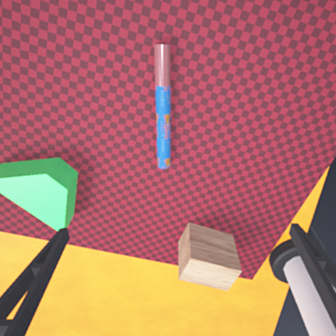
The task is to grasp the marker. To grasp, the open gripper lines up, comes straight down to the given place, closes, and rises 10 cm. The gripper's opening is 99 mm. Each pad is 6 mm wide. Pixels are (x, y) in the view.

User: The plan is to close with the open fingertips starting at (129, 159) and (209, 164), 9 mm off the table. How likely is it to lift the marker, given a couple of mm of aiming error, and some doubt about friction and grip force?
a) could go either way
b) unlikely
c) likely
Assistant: a
